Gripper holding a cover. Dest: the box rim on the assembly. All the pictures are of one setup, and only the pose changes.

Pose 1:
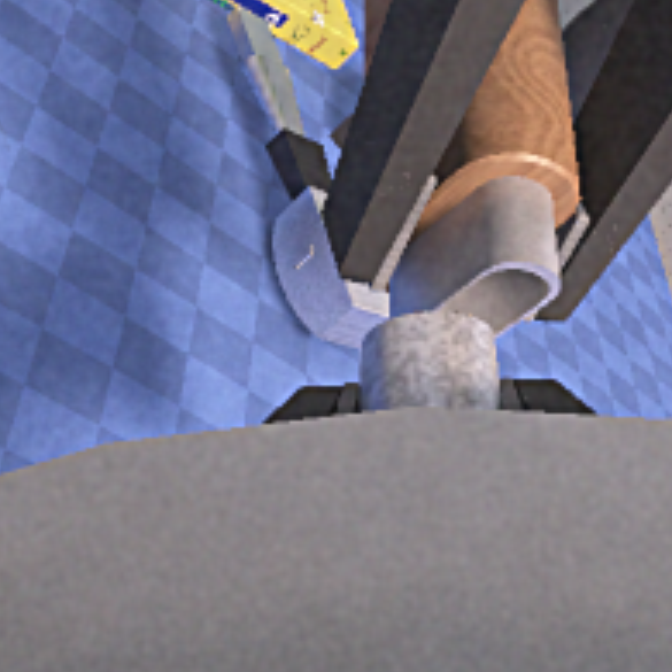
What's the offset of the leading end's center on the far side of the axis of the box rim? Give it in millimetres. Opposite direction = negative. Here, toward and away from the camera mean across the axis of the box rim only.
-1.7

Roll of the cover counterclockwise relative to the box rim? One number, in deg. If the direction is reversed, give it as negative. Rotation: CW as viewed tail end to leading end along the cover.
33

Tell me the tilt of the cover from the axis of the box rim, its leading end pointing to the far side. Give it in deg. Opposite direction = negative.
-3

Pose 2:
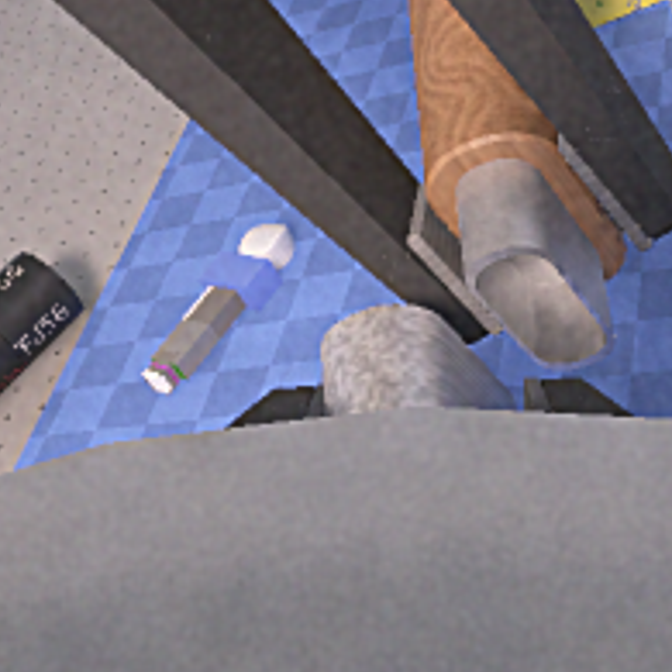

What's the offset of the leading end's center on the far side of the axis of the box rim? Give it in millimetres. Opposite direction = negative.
6.3

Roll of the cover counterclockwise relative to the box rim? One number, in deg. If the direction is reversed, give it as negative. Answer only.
-1

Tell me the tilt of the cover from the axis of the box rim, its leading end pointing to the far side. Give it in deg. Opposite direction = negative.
2

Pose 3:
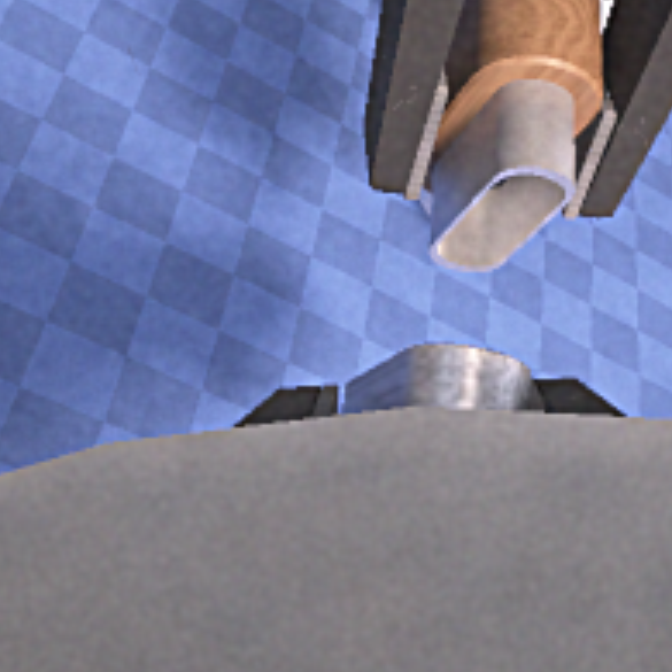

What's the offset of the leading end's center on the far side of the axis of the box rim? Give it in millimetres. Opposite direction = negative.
-1.2

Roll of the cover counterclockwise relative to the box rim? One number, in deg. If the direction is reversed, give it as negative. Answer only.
0

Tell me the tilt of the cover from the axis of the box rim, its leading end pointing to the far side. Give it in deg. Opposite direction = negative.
-8

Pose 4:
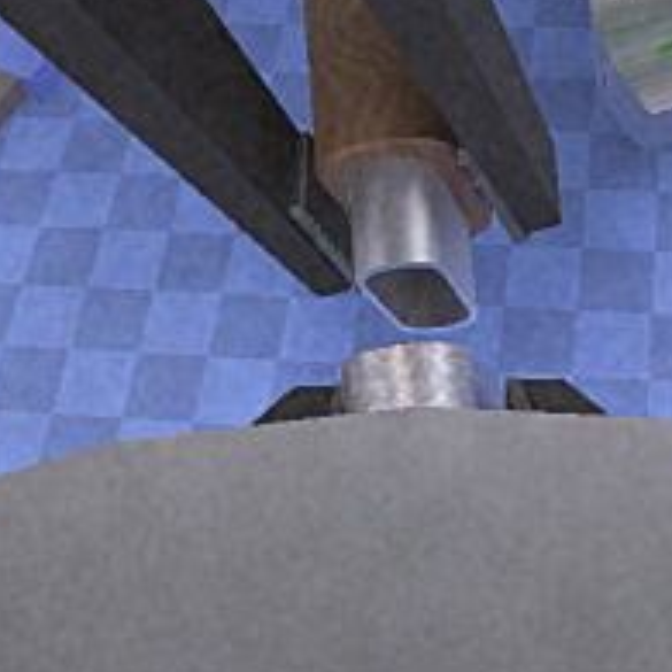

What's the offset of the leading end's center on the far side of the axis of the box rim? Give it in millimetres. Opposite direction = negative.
-0.9

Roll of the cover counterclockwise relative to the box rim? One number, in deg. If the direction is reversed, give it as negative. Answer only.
0

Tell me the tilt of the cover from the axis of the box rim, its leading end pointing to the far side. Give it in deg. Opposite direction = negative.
0

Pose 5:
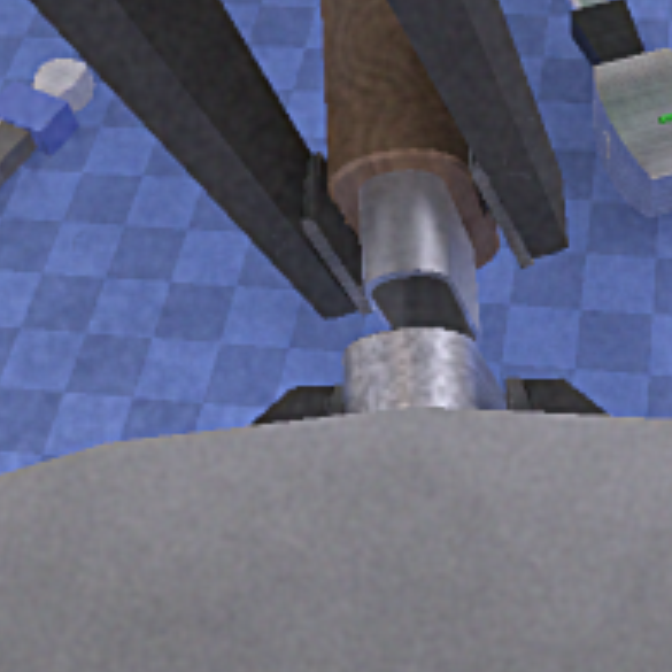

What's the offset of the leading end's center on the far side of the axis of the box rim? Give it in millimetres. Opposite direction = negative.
-0.5

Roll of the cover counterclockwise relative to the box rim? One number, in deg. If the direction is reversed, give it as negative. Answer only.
2

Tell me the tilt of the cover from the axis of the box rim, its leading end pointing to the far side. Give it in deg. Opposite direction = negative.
0

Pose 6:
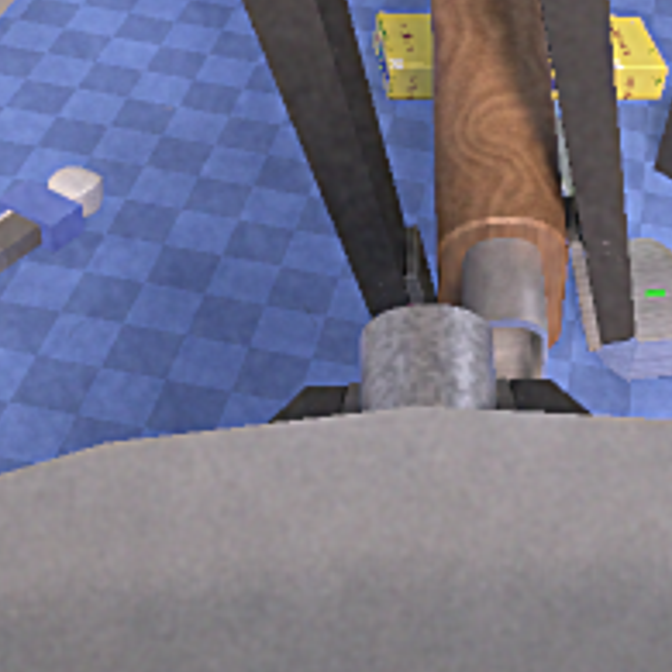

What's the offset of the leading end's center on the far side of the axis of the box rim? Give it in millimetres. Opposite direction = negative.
-13.2

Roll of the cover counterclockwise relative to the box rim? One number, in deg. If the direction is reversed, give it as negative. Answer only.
-1

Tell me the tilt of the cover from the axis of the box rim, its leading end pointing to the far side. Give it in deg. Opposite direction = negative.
-2

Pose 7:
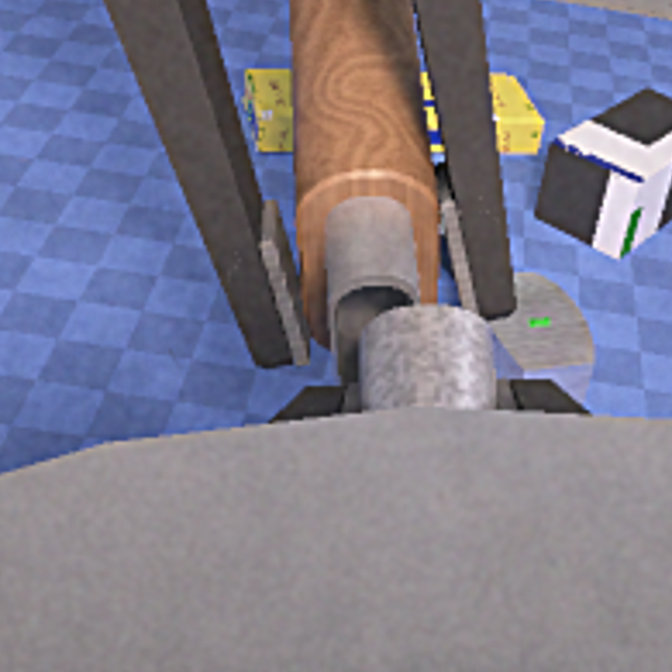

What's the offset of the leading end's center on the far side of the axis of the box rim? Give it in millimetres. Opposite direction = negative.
2.4

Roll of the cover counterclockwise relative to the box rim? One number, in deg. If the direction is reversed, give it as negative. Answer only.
2

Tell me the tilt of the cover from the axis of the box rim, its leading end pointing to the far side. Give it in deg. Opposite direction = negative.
-8
